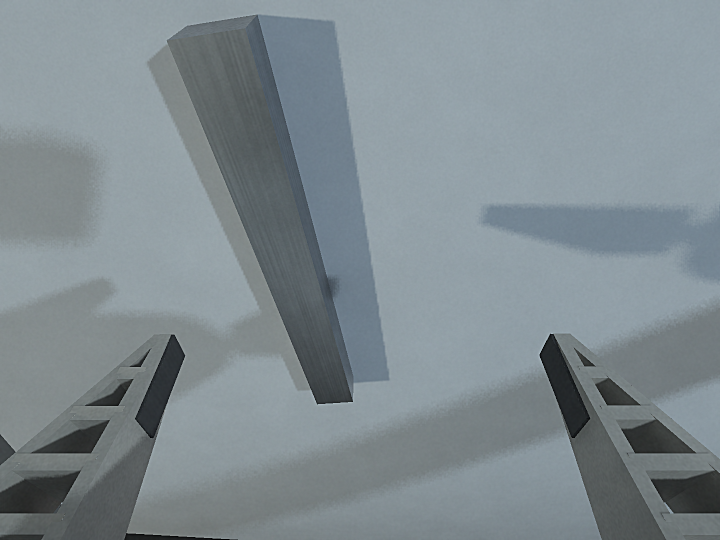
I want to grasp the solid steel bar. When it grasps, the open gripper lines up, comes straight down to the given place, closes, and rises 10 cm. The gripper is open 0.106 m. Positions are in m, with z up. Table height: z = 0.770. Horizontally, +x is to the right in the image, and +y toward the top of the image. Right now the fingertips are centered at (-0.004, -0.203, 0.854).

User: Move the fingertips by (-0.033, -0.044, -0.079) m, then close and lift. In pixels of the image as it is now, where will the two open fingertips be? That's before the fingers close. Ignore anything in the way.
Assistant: (194, 270) and (401, 270)

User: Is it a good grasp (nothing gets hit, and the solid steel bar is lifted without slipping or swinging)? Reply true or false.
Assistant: true

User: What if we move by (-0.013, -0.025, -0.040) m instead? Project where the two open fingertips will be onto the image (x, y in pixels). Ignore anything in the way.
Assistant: (200, 301) and (460, 300)

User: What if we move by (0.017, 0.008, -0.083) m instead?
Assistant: (277, 175) and (524, 174)

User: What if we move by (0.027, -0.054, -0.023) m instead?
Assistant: (300, 377) and (548, 376)

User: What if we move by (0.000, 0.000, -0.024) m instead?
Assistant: (204, 285) and (519, 285)

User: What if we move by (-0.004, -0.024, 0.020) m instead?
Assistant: (170, 447) and (528, 447)

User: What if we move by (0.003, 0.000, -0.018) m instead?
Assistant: (206, 299) and (532, 298)

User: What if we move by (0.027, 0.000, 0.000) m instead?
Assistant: (273, 345) and (638, 344)

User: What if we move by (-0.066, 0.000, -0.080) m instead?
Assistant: (91, 195) and (332, 195)
